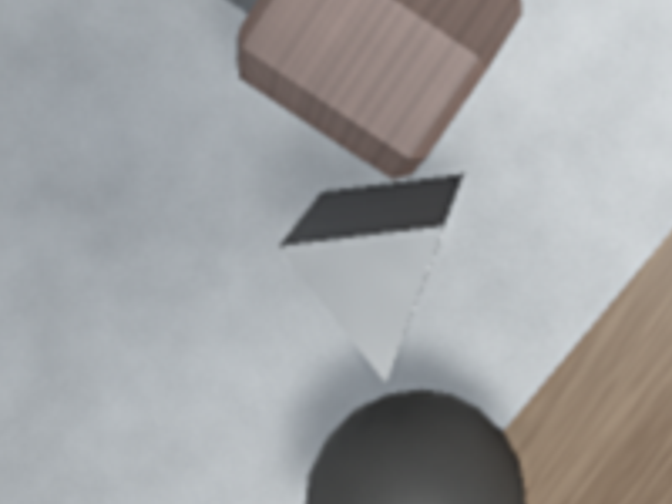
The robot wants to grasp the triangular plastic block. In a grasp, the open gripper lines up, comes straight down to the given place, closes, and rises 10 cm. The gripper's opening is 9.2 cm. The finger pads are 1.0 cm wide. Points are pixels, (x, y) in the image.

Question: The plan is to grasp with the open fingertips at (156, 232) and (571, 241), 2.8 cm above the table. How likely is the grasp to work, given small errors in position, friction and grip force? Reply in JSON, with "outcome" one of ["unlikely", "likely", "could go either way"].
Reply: {"outcome": "likely"}
